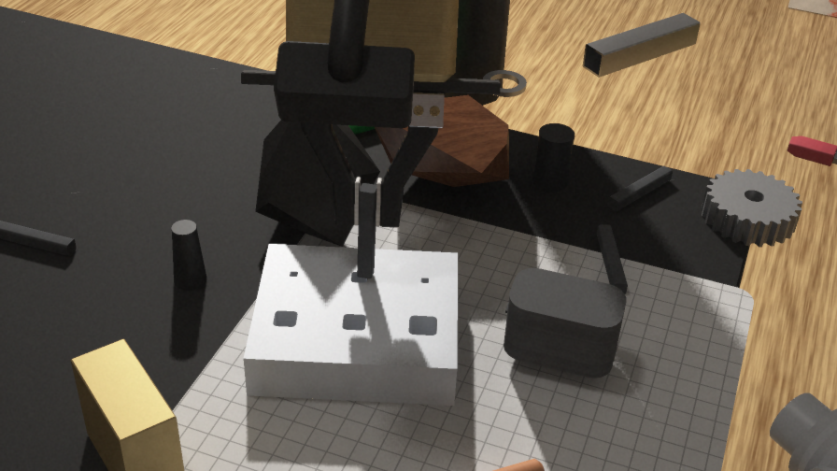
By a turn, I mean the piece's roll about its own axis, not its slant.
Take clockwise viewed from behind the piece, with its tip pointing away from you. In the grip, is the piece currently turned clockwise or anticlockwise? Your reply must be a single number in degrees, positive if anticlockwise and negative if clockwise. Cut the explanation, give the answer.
-10
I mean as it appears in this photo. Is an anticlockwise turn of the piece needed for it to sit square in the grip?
Yes
